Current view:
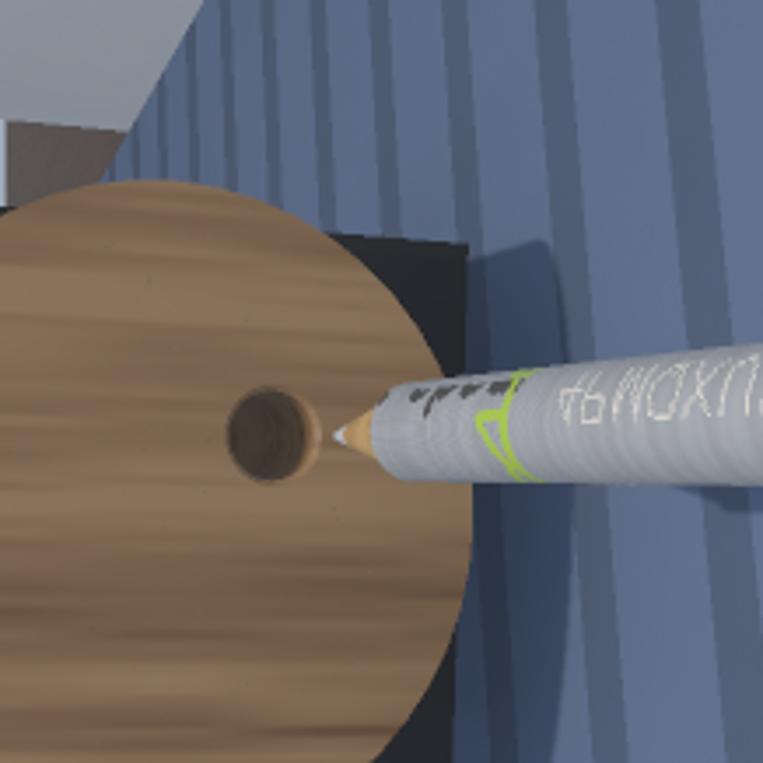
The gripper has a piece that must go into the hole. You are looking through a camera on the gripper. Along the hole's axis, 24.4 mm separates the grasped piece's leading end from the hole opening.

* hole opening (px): (273, 435)
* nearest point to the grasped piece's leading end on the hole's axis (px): (335, 429)

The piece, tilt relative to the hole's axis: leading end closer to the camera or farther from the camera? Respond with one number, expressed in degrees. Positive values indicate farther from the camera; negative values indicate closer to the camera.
-4
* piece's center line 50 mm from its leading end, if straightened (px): (523, 420)
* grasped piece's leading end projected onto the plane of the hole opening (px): (276, 441)
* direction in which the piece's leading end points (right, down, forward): [-0.34, -0.02, 0.94]
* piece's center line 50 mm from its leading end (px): (552, 425)

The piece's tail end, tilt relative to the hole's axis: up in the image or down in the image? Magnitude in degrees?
down, 1°
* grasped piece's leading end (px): (338, 435)

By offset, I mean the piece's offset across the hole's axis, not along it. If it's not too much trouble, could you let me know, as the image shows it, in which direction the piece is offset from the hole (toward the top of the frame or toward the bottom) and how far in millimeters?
Toward the bottom of the frame, 0.8 mm

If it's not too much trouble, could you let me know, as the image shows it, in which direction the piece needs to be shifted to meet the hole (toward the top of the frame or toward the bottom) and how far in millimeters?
Toward the top of the frame, 0.8 mm
